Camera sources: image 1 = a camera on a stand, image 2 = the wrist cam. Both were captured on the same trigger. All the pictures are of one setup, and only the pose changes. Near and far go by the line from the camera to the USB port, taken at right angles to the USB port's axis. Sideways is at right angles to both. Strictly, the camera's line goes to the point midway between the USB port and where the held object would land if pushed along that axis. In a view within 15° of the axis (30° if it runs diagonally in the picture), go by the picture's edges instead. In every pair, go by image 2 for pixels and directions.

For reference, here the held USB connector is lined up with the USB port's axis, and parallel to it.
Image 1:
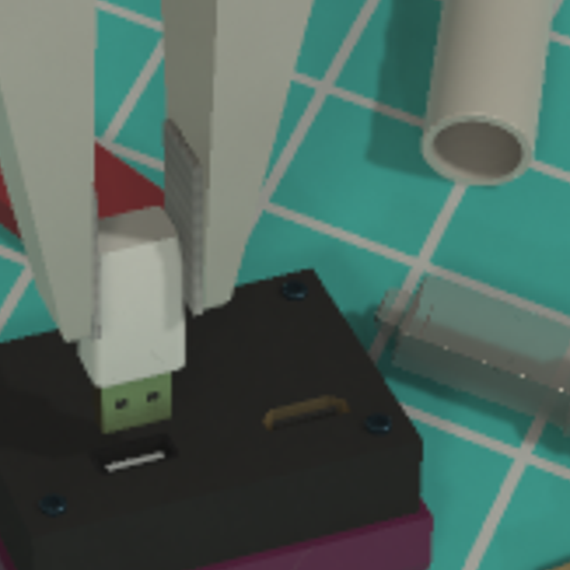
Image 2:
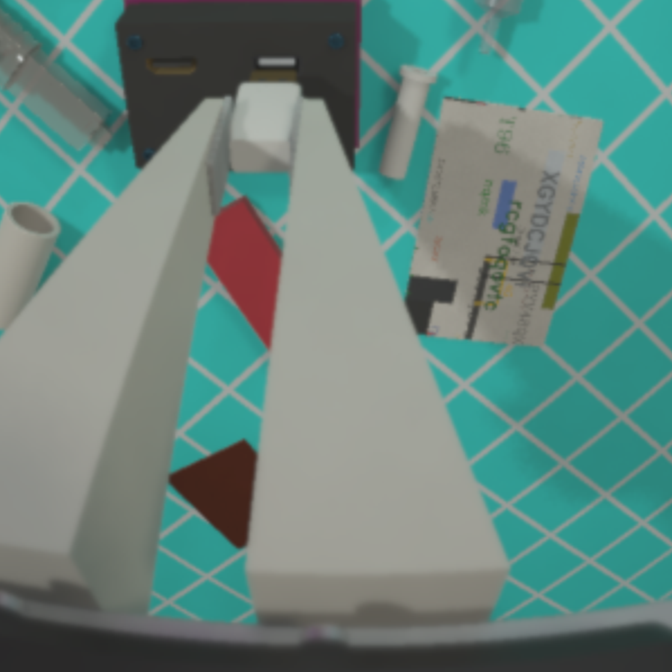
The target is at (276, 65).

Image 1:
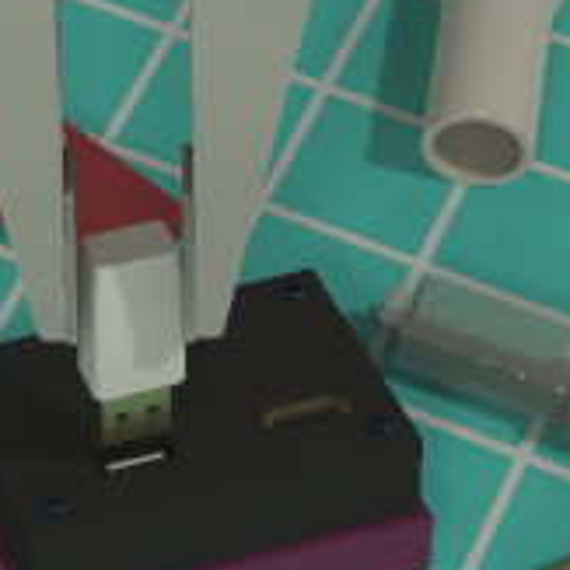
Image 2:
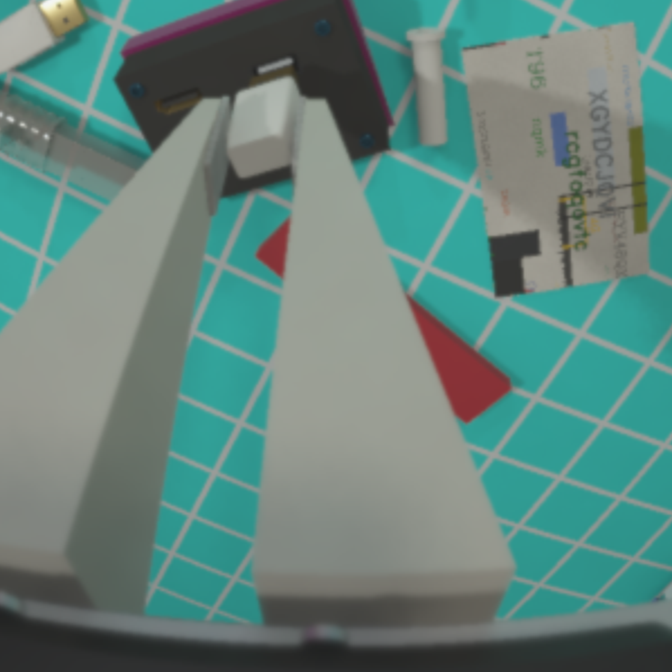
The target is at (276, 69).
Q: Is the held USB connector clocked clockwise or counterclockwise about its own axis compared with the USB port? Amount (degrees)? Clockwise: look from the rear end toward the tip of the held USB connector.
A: 0°
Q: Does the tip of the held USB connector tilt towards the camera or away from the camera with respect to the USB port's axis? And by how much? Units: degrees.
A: 0°
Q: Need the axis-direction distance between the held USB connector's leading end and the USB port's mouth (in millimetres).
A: 5

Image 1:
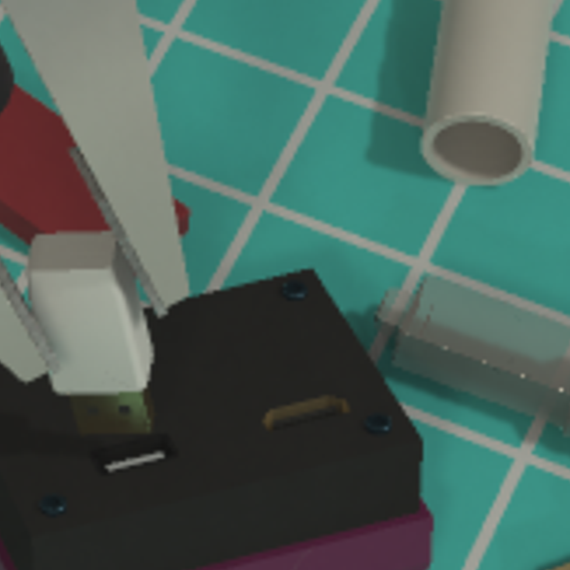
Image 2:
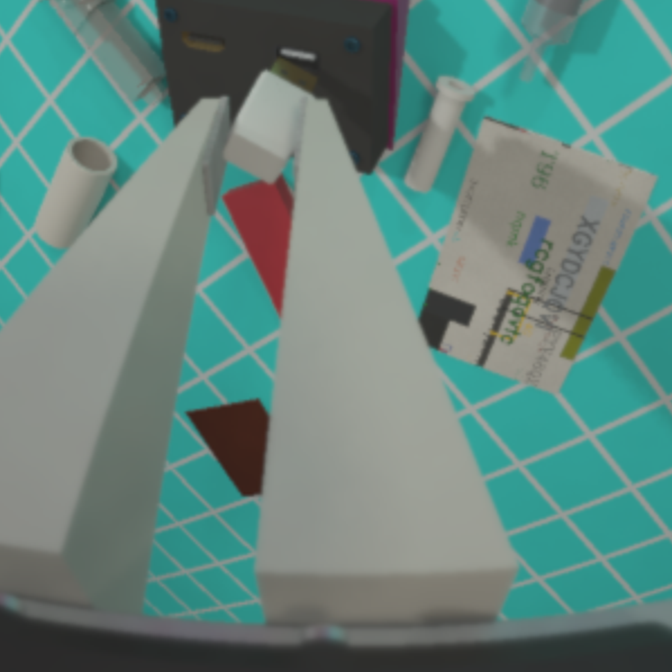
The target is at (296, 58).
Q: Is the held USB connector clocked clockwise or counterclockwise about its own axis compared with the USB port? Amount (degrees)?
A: 28° clockwise
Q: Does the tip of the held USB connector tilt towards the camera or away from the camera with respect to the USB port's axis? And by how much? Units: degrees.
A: 7° away
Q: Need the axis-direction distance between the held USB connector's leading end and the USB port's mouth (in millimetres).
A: 7

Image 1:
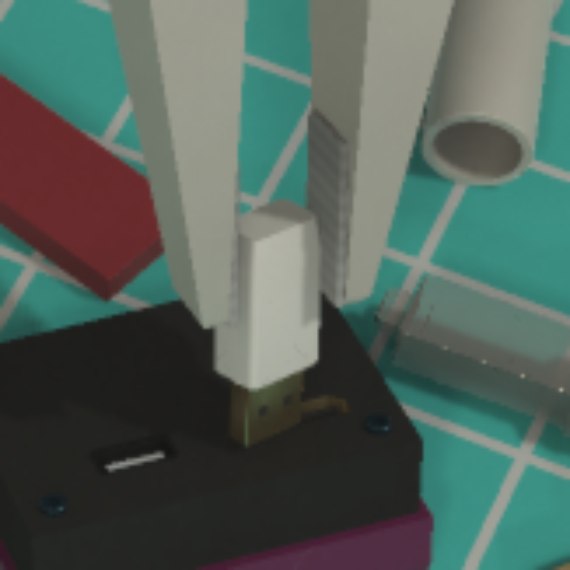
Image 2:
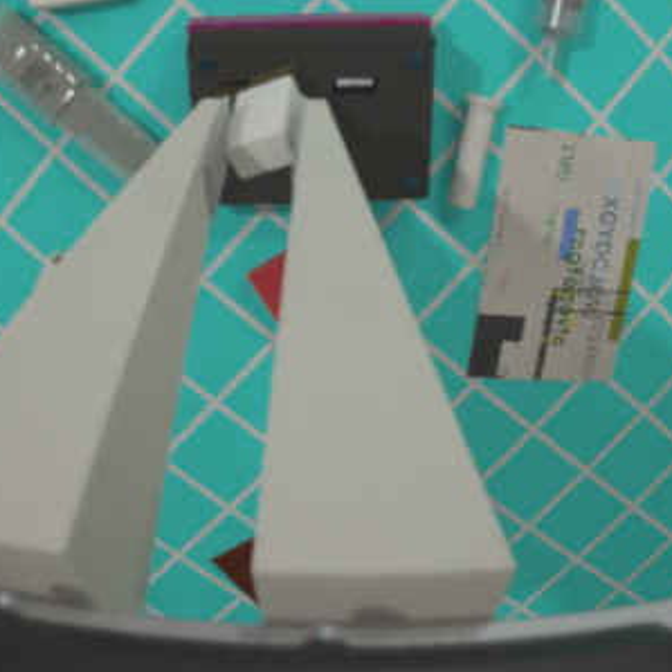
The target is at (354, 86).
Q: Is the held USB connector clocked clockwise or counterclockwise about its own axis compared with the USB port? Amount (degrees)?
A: 21° counterclockwise
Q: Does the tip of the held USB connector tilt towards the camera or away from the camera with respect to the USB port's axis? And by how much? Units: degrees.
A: 9° towards
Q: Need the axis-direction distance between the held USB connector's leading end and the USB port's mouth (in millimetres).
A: 1

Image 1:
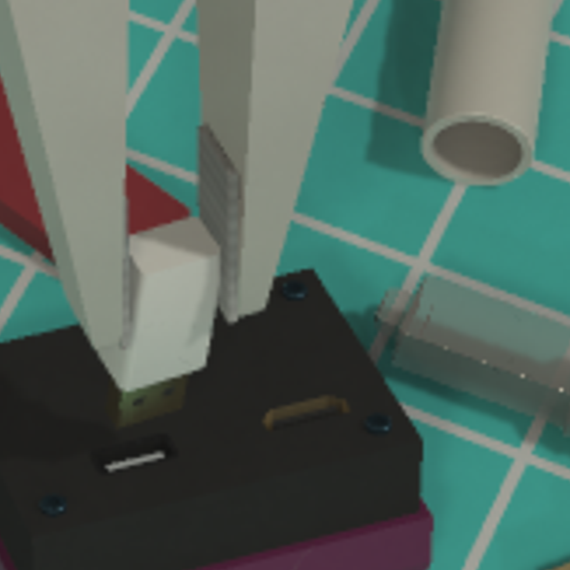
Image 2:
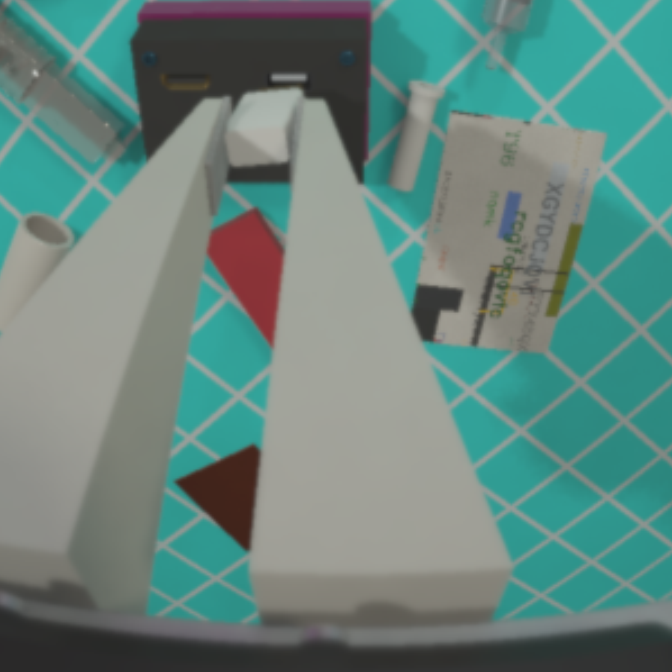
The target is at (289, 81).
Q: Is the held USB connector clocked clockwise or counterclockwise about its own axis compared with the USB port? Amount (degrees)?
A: 7° counterclockwise
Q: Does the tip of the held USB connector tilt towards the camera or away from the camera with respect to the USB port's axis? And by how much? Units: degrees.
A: 10° away
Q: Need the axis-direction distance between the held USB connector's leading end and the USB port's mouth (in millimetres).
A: 11
